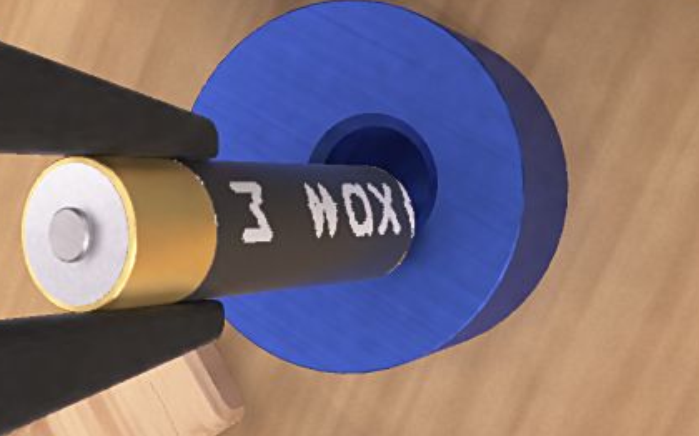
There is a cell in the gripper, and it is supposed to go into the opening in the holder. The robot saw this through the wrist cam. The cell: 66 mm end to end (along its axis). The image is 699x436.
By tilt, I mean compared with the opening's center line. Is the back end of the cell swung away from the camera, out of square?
Yes
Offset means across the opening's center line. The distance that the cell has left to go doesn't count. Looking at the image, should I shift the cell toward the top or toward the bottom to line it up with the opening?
Shift it toward the top of the image.
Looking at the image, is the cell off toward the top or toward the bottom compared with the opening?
It's off toward the bottom of the image.
